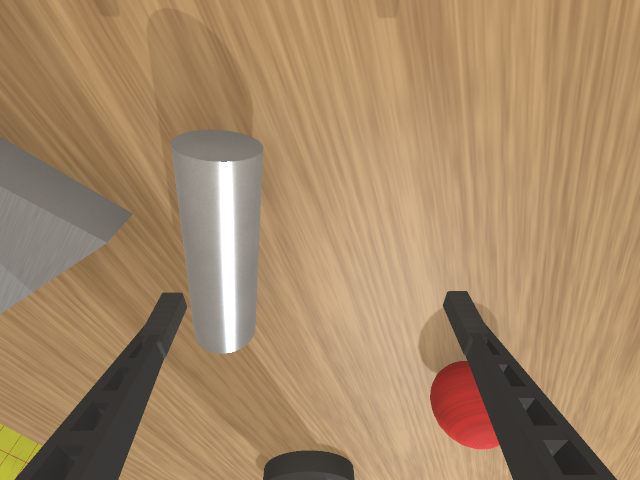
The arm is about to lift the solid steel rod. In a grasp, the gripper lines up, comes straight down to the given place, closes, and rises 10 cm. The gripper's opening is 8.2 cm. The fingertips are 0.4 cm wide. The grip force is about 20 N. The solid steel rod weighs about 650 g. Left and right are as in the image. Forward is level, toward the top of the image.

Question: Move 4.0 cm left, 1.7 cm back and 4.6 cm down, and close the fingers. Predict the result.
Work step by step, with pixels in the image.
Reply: Open fingertips: (140, 255) and (318, 254)
Their height above the table: 1.5 cm
Way in: clear.
The fingers overlap it by 1.7 cm from their tips.
Width at the pads: 3.2 cm
Once gripped, the pads press on it about 5° from head-on.
Weight: about 650 g
Center of mass: (222, 254), 0.1 cm horizontally from the middle of where it's gripped
The pads can hold that.
Answer: It's held firmly, and lifts cleanly.

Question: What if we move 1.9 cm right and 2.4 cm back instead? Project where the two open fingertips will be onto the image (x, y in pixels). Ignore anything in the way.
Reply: (253, 346) and (480, 344)

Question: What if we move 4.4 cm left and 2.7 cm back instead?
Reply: (80, 353) and (307, 352)

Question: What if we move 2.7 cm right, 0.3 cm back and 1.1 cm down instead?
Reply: (275, 283) and (507, 282)

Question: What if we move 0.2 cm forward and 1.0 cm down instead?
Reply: (194, 275) and (435, 273)
